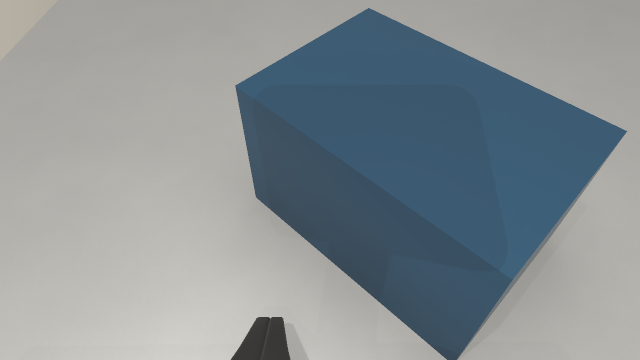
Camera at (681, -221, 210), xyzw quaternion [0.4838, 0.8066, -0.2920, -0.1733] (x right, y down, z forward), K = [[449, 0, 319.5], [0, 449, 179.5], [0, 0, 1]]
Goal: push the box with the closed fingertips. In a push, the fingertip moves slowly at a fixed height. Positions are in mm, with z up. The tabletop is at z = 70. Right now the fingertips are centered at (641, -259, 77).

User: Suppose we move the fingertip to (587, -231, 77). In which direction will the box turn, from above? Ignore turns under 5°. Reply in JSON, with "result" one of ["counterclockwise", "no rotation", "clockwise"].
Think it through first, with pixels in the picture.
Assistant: The push goes from (270, 327) to (422, 232).
In the picture, it goes mostly right.
The center of mass is at (407, 170). Projected to the push's height, it's at (398, 207).
The push's line passes below the center of mass.
Pushing right, below the center of mass, turns it counterclockwise.
Answer: {"result": "counterclockwise"}

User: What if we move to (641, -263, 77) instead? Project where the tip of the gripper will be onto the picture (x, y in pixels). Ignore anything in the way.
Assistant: (261, 322)

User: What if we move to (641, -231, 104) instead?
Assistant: (362, 338)

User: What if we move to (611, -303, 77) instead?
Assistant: (214, 202)

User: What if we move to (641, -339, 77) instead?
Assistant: (83, 223)
